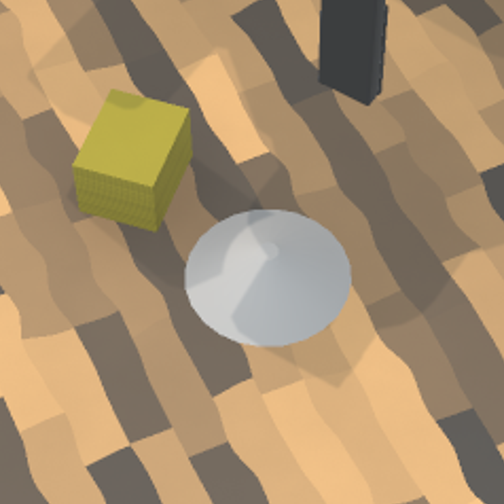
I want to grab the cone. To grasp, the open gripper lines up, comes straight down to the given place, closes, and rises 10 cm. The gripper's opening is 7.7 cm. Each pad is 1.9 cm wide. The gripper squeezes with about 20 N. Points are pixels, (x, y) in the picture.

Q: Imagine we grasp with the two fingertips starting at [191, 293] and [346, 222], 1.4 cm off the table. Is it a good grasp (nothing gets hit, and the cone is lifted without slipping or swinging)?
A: No.
